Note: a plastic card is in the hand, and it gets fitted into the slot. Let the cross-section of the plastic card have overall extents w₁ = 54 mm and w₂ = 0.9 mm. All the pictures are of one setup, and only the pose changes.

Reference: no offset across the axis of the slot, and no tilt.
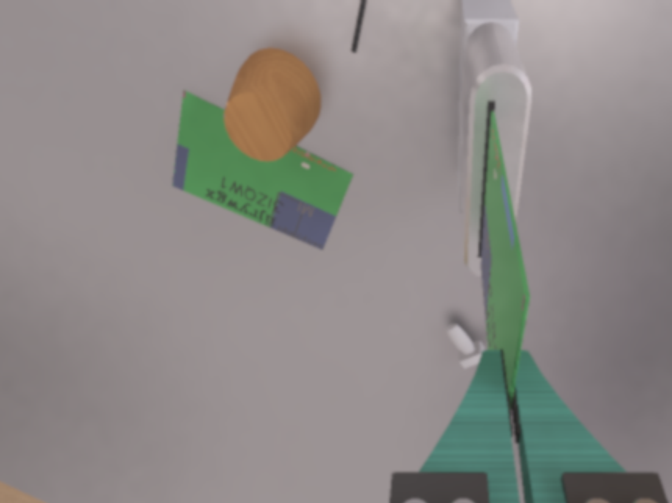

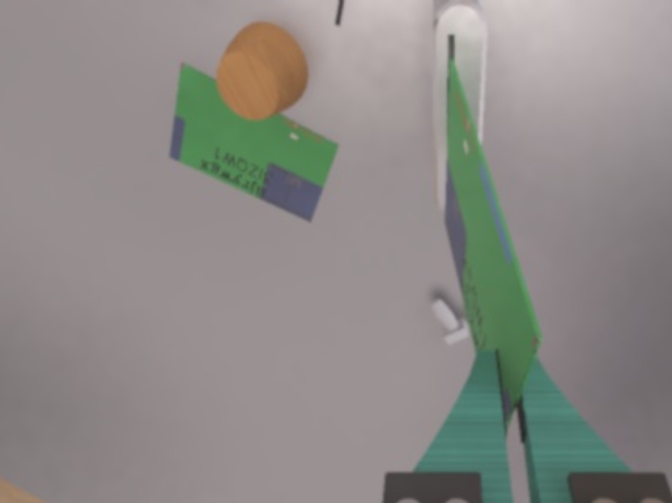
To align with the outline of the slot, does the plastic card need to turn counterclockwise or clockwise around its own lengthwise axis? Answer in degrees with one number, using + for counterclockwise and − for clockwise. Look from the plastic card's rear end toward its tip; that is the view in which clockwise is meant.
0
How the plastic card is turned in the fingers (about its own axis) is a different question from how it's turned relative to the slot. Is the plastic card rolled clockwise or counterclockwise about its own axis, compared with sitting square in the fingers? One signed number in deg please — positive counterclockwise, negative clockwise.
-1
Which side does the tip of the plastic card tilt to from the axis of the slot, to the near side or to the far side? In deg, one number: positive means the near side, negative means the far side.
+18
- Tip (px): [448, 153]
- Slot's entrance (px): [450, 124]
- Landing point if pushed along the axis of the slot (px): [447, 111]
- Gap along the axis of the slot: 42.9 mm

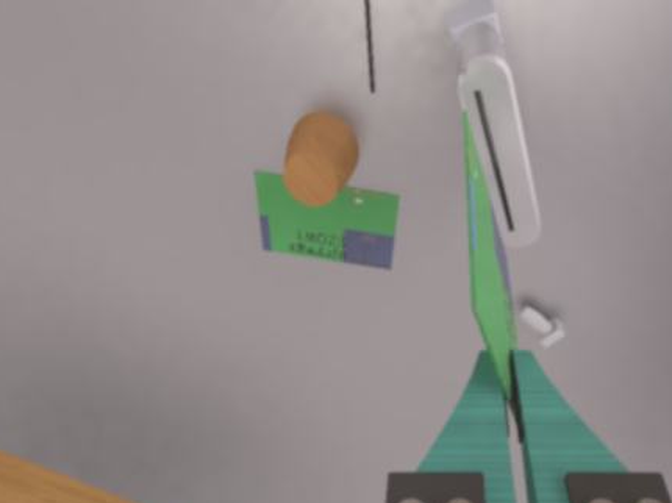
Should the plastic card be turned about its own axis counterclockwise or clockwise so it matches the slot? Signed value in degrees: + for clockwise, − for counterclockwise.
0
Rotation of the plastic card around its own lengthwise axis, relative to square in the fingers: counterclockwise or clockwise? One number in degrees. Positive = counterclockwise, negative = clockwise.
+18
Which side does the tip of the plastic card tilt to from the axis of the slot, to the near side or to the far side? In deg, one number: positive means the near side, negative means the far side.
+3
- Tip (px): [487, 193]
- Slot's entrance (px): [496, 168]
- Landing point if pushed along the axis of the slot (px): [483, 157]
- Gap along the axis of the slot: 29.0 mm

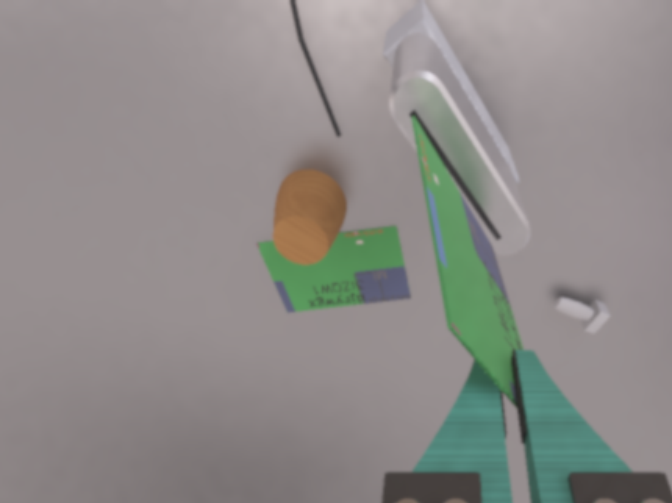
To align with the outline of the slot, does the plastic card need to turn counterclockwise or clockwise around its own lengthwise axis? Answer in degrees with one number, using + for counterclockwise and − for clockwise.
+5
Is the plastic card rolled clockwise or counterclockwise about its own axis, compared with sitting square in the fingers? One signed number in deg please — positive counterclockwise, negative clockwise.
+30
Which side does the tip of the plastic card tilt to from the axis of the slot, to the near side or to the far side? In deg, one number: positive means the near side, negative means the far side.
+5
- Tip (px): [456, 189]
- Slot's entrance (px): [460, 182]
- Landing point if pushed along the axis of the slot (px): [454, 174]
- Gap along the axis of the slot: 11.7 mm

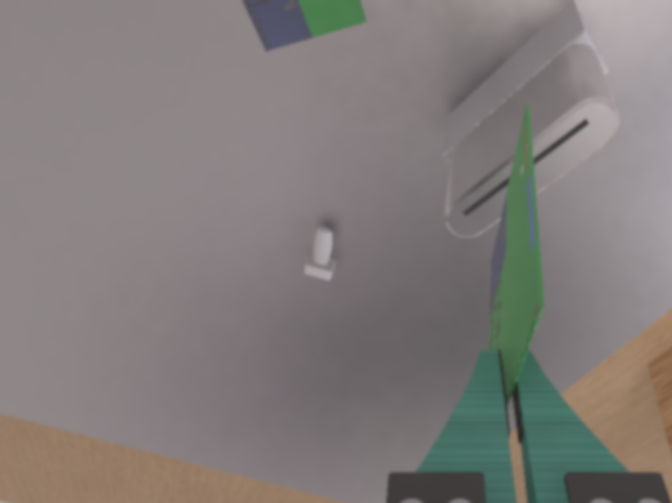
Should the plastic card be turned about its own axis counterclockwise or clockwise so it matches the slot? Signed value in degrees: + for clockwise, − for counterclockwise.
+41
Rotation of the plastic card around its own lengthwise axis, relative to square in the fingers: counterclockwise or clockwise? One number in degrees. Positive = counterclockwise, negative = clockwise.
-6
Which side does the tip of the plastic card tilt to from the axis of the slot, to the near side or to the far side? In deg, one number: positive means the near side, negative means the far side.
-1
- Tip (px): [508, 191]
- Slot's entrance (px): [520, 171]
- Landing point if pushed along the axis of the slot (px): [506, 154]
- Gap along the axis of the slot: 24.7 mm

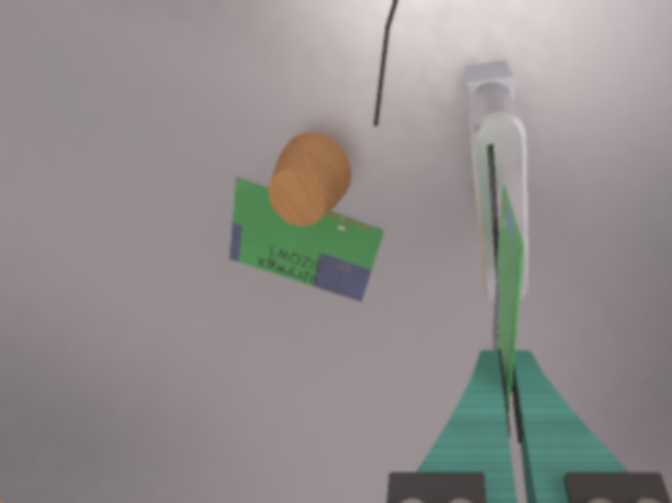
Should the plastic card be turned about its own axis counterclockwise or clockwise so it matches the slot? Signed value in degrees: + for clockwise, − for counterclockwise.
-8
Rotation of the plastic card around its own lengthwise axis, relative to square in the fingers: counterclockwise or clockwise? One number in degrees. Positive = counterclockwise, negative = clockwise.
-1
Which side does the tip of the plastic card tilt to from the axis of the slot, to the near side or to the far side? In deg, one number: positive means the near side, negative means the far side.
-13
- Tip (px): [498, 263]
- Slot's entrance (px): [495, 222]
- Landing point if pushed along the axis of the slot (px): [496, 245]
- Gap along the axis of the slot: 14.1 mm

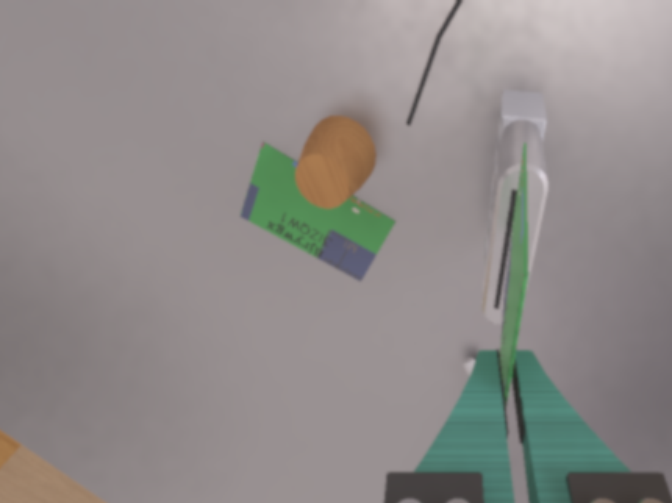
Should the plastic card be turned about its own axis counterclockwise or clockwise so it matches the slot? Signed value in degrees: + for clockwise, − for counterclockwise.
+1
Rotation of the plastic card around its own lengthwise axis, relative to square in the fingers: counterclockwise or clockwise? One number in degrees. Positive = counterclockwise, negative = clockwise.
-2
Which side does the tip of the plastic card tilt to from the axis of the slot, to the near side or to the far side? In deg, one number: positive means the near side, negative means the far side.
-5
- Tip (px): [514, 226]
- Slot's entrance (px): [504, 255]
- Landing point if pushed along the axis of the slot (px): [513, 200]
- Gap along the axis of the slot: 20.2 mm

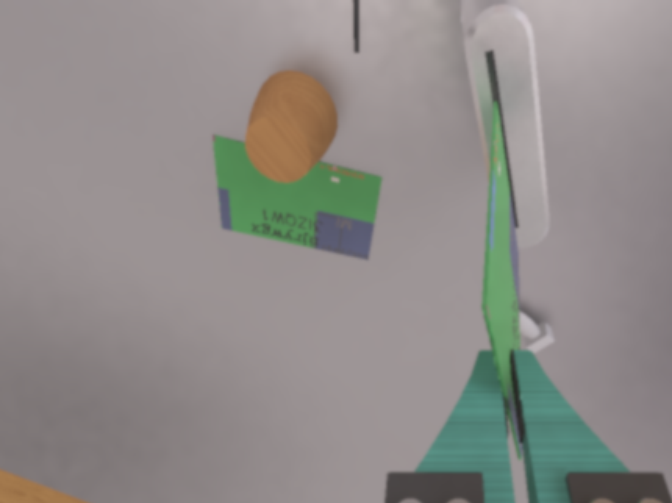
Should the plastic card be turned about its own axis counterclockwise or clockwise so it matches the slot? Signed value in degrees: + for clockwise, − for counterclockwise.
0
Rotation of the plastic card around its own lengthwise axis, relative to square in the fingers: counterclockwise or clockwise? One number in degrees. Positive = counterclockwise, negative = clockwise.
+14
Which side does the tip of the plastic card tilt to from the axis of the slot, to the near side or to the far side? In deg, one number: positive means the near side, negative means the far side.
+2
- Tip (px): [507, 188]
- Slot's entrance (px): [504, 151]
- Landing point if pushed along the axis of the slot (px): [507, 184]
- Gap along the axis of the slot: 2.7 mm
